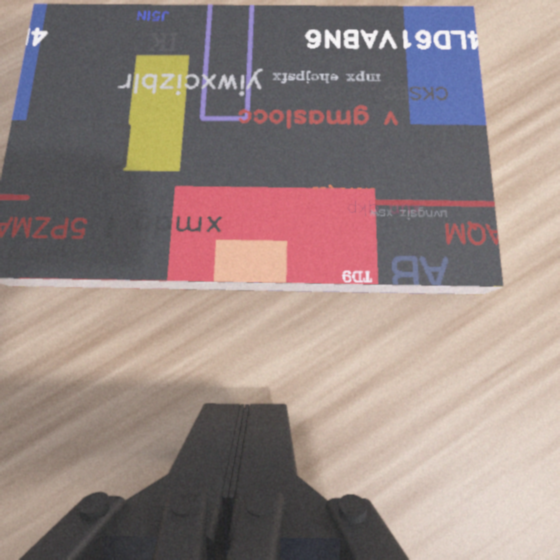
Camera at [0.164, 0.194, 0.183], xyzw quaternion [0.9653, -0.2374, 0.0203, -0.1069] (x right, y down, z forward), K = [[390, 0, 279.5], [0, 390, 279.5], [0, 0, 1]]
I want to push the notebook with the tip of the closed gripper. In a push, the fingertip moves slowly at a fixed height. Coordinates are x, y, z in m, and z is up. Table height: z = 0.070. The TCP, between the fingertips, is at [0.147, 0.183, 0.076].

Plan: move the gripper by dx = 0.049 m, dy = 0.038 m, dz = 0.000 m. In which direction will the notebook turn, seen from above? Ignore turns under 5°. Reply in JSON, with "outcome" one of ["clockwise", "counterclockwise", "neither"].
{"outcome": "counterclockwise"}

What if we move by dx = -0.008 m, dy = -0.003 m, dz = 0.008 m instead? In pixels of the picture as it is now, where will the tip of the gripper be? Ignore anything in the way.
[218, 470]
